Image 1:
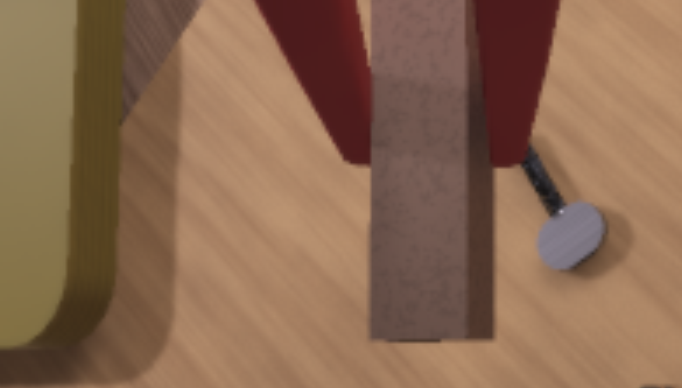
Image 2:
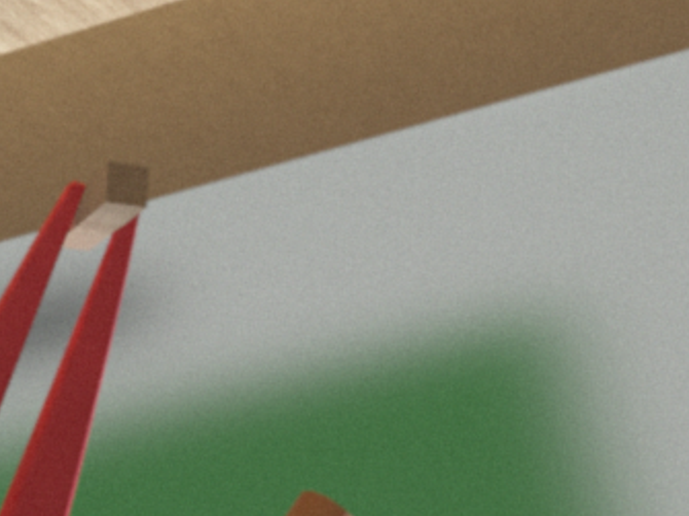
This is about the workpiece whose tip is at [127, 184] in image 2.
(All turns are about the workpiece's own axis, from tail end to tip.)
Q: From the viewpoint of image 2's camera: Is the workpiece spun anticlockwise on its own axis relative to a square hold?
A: yes
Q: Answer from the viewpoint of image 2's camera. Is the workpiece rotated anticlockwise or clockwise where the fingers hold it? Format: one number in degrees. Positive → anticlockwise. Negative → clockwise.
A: 12
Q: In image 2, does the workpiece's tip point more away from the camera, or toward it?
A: toward
